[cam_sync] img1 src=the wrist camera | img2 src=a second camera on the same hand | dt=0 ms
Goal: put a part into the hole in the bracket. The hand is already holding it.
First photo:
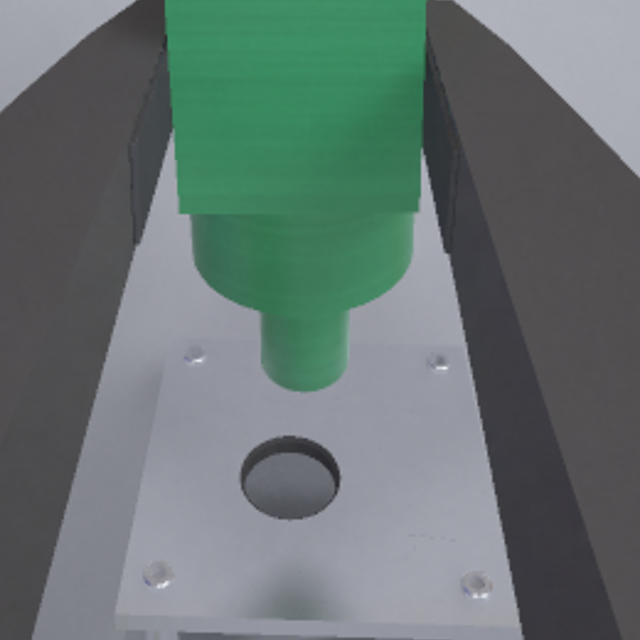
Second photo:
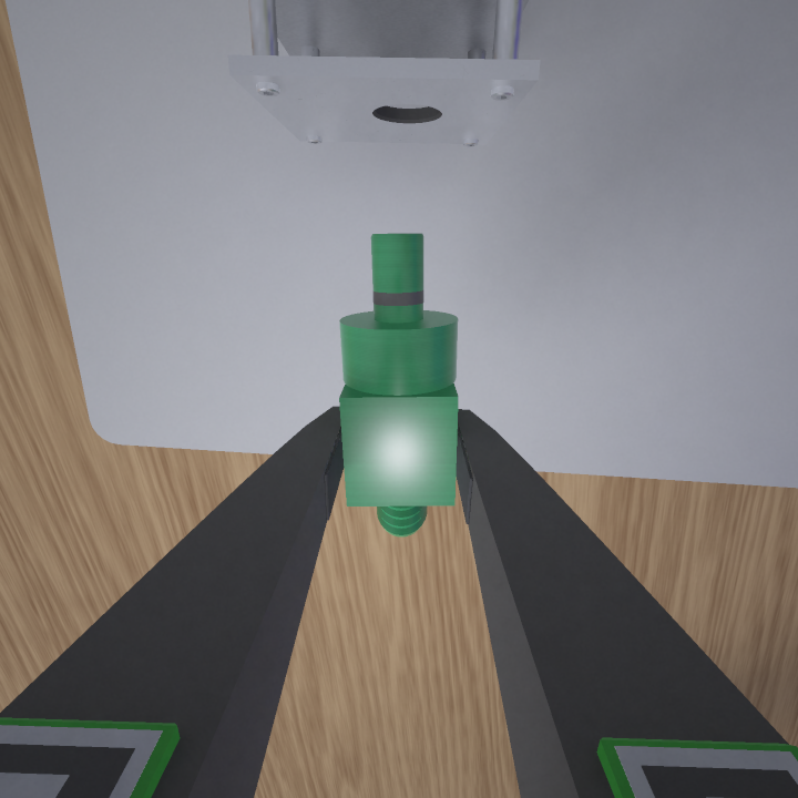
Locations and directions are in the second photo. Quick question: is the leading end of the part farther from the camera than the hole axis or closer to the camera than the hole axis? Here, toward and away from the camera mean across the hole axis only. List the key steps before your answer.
The second photo: tip at (397, 233), hole at (407, 114)
The first photo: tip at (304, 360), hole at (290, 475)
Let g be the gap along the axis, d the offset away from the second photo's camera, and s the offset to the right in the second photo
s ≈ -1.9 mm
In the second photo it looks 25.4 mm out along the axis: 0.97 g + 0.23 d = 25.4
In the first photo it looks 15.7 mm out along the axis: 0.67 g + 0.74 d + 0.01 s = 15.7
Solving: g = 26.9 mm, d = -3.1 mm
Final answer: Closer
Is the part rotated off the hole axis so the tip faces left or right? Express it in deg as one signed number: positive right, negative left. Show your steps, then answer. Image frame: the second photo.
Tip at (397, 233)
50 mm back along its center line: (400, 415)
If it were straight, that would be at (394, 415)
The difference has a component of 6.3 px right
At about 3.39 px/mm, that's 6.3 / 3.39 = 1.9 mm
Its tail end leans asin(1.9 / 50) = 2° that way, so its tip points left
Final answer: -2
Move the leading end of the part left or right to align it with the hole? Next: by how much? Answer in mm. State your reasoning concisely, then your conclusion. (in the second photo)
Tip at (397, 233), hole at (407, 114)
Gap along the axis ≈ 26.9 mm
Pushed straight in, it lands at (399, 110)
Its miss has a component of 8.0 px left
Scale that way ≈ 4.22 px/mm
Offset = 8.0 / 4.22 = 1.9 mm
Final answer: Right, 1.9 mm
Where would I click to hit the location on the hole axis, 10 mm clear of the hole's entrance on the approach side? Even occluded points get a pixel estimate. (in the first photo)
(291, 429)
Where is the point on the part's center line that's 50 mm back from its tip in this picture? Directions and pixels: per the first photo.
(299, 64)
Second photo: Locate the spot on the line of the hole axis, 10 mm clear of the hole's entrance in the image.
(406, 161)
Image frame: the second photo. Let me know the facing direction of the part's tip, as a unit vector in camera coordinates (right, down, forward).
[-0.02, -0.94, -0.35]
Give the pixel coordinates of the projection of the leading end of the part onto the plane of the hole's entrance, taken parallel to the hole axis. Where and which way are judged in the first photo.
(301, 492)
